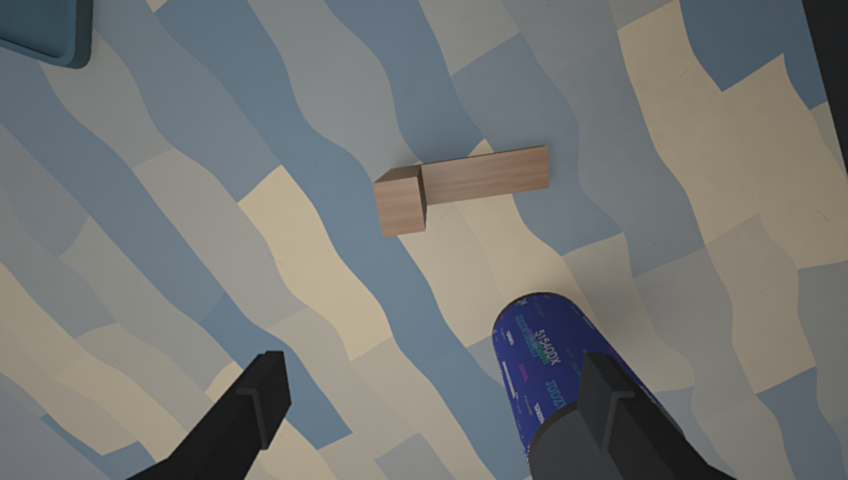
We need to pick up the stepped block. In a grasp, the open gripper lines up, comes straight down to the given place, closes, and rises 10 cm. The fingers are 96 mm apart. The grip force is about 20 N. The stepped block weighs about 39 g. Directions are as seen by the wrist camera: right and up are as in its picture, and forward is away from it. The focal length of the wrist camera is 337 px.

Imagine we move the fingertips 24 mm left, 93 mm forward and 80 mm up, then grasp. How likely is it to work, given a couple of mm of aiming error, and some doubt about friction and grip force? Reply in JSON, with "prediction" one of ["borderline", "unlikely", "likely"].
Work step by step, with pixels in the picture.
Open fingertips: [310, 184] and [468, 183]
Their height above the table: 31 mm
Way in: clear.
The fingers overlap it by 43 mm from their tips.
Width at the pads: 23 mm
Once gripped, the pads press on it head-on.
Weight: about 39 g
Center of mass: [434, 187], 19 mm horizontally from the middle of where it's gripped
The pads can hold that.
Answer: {"prediction": "likely"}

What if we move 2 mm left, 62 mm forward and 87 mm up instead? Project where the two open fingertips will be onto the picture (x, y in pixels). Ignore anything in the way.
[332, 160] and [518, 159]

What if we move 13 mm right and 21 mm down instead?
[328, 439] and [620, 442]
